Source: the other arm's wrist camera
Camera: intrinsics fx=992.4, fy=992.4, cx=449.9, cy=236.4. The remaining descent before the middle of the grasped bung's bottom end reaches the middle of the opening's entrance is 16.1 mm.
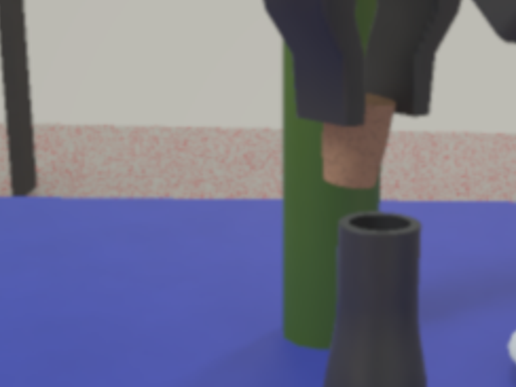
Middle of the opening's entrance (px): (380, 222)
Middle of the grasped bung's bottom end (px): (349, 180)
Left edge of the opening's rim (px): (348, 221)
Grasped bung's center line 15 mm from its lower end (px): (356, 131)
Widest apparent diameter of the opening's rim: 62 px
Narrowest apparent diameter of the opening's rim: 17 px
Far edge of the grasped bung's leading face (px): (349, 174)
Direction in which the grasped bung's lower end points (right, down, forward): [-0.17, 0.95, 0.28]
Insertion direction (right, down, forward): [-0.05, 0.96, 0.28]
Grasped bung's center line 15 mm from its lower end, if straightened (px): (350, 131)
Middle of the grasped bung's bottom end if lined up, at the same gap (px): (381, 172)
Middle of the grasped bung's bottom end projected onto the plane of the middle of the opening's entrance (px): (348, 232)

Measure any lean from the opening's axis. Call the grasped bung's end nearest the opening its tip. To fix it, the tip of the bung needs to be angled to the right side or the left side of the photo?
It needs to be angled to the right side.

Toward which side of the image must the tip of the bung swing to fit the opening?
Right

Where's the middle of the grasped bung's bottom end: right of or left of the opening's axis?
Left

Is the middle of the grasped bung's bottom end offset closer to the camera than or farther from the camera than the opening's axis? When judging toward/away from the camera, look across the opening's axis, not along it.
Closer
